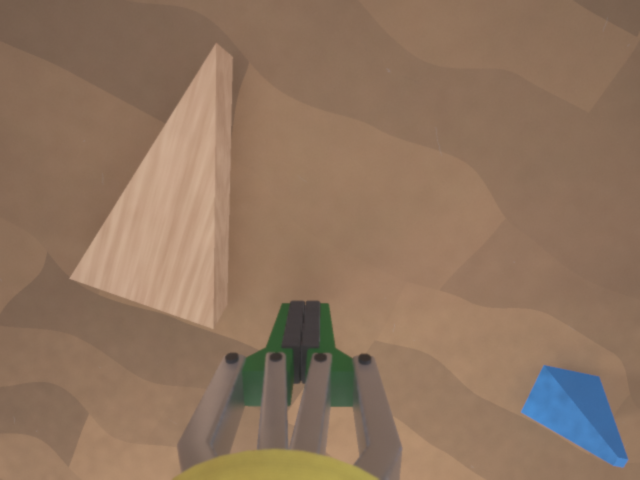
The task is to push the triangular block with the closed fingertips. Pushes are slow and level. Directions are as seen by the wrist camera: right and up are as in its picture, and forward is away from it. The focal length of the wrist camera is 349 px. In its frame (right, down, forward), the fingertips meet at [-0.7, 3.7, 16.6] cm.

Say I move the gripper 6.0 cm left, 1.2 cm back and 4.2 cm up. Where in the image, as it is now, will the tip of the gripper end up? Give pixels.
[168, 227]

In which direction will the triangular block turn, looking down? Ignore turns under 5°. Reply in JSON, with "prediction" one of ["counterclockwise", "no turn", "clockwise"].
{"prediction": "clockwise"}
